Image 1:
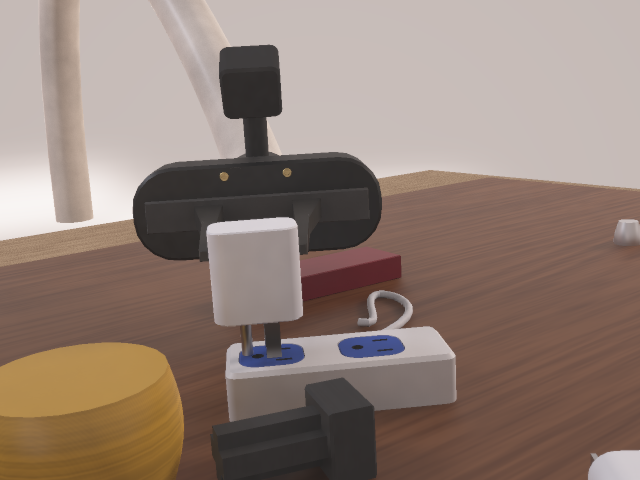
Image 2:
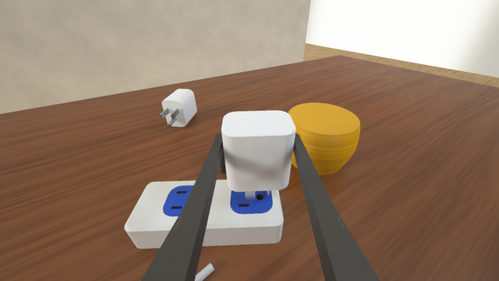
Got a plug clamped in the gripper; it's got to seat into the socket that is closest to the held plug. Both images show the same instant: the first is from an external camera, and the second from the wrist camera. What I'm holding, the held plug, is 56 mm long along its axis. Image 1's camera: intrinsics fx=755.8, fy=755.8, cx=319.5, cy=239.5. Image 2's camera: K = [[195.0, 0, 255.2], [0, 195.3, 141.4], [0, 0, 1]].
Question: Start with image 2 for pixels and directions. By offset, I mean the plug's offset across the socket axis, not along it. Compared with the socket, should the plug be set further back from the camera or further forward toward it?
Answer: Further forward
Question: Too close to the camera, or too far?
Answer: Too far.
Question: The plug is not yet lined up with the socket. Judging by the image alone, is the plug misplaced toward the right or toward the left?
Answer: Toward the right
